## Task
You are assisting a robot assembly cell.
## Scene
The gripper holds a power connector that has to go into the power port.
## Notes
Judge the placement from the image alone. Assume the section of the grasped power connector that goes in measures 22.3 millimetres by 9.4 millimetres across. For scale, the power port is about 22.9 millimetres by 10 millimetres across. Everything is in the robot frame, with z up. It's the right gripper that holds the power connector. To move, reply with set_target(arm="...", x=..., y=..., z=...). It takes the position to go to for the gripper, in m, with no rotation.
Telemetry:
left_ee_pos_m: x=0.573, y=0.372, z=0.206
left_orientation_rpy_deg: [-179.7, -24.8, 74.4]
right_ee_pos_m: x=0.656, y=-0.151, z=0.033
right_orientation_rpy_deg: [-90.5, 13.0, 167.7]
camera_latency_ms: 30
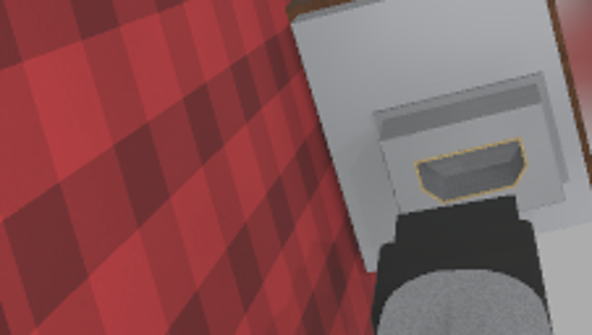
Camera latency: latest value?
30 ms
